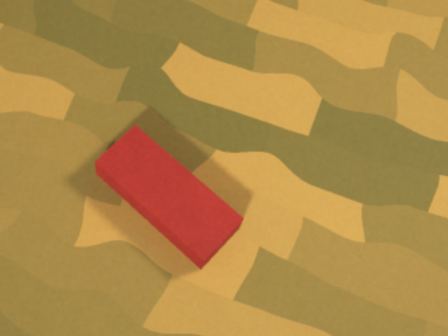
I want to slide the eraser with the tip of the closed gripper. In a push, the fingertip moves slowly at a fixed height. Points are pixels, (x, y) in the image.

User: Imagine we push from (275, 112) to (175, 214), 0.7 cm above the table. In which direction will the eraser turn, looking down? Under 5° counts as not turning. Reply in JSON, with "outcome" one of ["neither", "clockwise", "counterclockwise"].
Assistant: {"outcome": "clockwise"}
